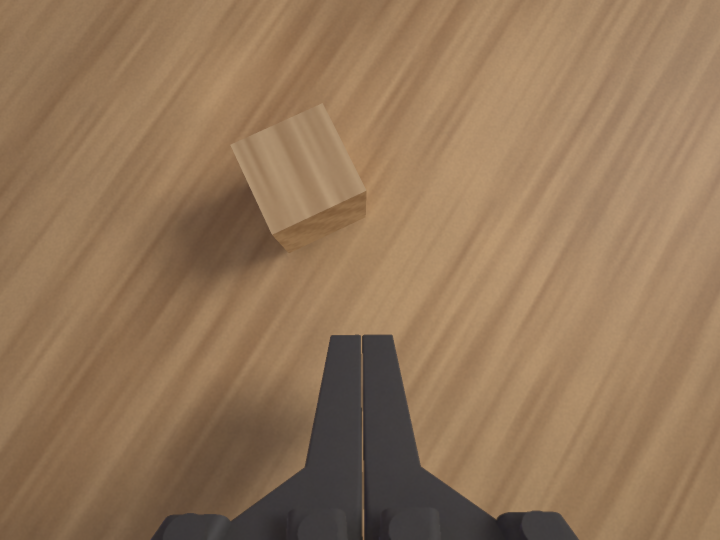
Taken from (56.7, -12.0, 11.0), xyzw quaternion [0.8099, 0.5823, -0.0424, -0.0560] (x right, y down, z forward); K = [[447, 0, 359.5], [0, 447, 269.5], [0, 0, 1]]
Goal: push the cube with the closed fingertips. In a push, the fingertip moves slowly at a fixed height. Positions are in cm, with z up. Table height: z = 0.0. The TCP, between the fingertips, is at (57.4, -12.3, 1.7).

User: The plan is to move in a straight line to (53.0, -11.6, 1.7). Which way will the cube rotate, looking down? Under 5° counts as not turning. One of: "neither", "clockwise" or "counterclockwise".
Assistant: counterclockwise

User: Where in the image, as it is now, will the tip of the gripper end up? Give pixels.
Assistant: (328, 161)

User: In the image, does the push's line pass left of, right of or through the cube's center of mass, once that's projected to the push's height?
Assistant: Right of it
